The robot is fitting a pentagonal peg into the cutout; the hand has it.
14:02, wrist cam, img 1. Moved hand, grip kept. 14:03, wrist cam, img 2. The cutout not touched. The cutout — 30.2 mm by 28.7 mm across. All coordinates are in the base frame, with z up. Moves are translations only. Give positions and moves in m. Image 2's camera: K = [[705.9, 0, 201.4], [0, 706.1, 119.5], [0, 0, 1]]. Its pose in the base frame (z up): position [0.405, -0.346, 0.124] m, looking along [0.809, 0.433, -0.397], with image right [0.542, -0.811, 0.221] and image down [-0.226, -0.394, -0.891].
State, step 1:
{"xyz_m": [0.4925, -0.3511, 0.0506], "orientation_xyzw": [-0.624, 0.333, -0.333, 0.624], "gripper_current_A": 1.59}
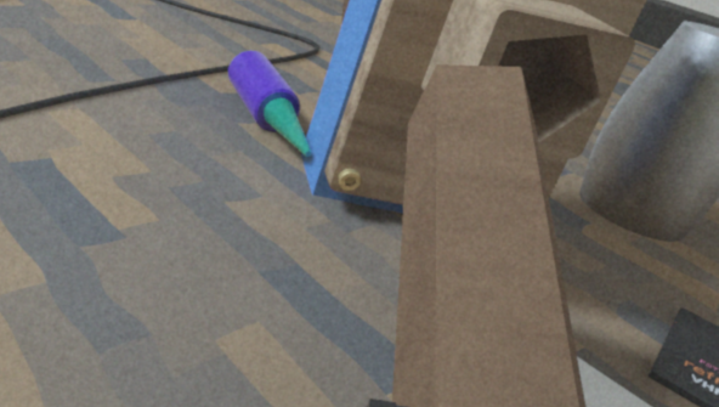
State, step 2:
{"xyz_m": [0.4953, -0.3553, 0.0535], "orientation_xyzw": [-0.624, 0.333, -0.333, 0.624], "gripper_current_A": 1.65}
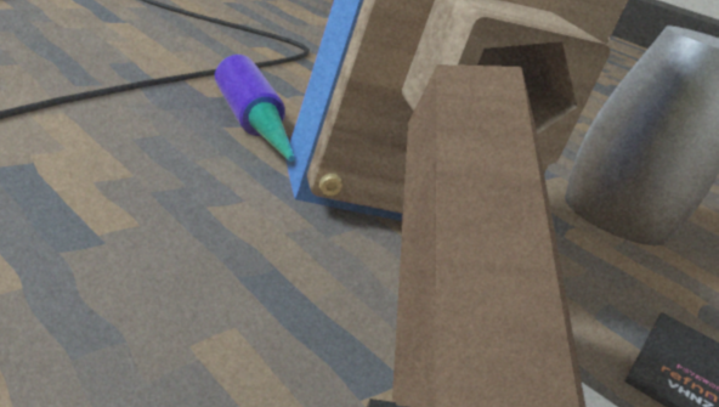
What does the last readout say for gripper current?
1.65 A
